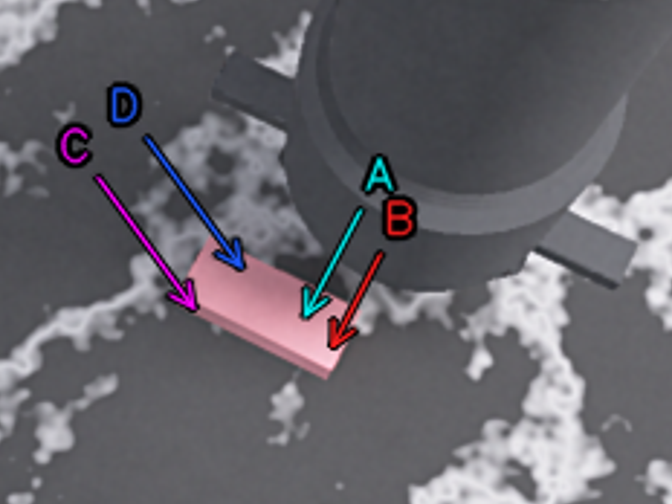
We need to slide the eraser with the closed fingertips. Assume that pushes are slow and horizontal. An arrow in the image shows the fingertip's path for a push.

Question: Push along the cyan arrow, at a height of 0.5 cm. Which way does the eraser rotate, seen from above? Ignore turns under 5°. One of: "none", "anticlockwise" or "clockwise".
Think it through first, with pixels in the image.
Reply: The push goes from (360, 210) to (305, 314).
In the image, it goes mostly down.
The center of mass is at (268, 308).
The push's line passes right of the center of mass.
Pushing down, right of the center of mass, turns it clockwise.
Answer: clockwise
